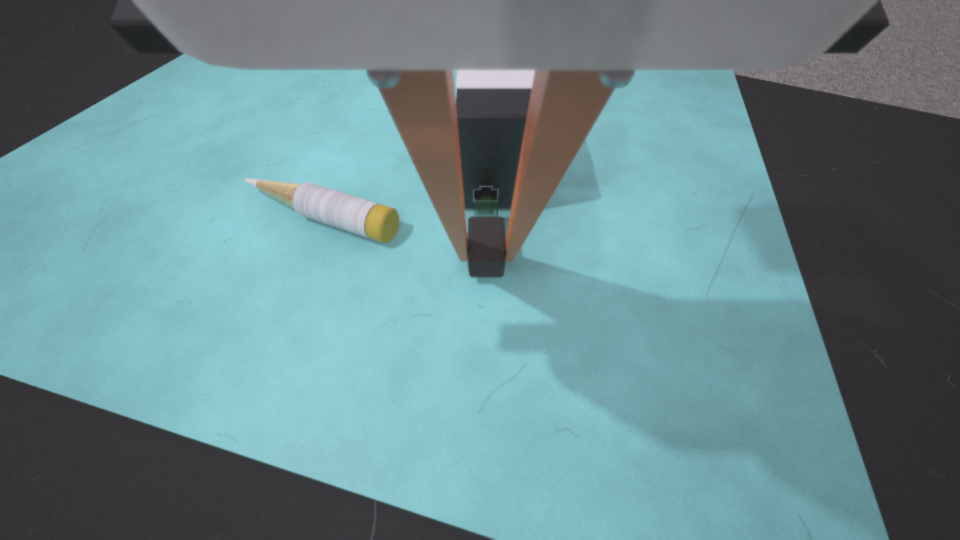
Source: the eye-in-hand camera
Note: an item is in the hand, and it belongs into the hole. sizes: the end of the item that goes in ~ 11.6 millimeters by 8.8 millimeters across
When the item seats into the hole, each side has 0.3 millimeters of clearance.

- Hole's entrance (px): (485, 195)
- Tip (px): (485, 204)
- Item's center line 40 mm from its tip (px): (486, 265)
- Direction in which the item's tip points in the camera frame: [0.00, -0.80, 0.61]
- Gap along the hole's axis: 7.0 mm
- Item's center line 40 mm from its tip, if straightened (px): (486, 265)
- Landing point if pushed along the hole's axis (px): (485, 195)
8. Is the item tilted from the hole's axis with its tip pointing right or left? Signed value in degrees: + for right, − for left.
0
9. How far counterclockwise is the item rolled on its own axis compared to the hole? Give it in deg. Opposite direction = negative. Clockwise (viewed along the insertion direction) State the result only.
0
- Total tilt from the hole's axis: 0°
